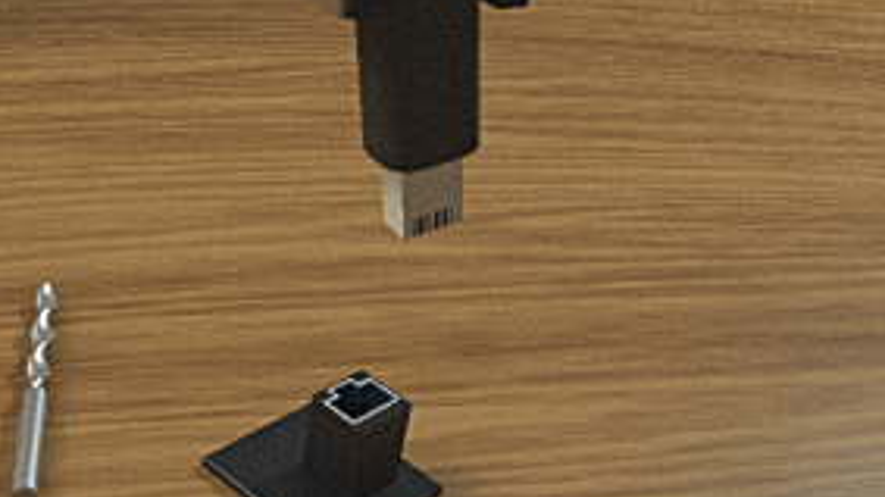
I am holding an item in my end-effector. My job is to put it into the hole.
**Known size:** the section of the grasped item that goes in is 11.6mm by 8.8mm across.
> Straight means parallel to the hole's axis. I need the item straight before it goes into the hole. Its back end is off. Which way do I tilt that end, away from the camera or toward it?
Away from the camera.
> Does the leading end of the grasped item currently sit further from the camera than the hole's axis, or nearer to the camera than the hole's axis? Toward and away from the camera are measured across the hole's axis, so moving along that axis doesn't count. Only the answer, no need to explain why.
Nearer
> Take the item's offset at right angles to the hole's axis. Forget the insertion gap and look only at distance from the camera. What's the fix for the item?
Move it away from the camera.
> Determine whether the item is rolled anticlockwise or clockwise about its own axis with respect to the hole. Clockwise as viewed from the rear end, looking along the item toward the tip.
Clockwise
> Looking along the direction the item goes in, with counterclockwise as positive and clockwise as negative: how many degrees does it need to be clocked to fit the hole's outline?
18°
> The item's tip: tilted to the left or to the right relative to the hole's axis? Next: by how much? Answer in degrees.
Right, 9 degrees
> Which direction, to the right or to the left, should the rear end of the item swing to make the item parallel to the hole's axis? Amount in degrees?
Right, 9 degrees
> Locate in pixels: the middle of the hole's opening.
(362,400)
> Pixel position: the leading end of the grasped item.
(423,222)
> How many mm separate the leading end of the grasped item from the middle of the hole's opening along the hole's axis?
42.5 mm
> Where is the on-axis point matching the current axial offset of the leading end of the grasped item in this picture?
(395,206)
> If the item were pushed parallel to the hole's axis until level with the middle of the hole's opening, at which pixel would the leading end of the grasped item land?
(386,417)
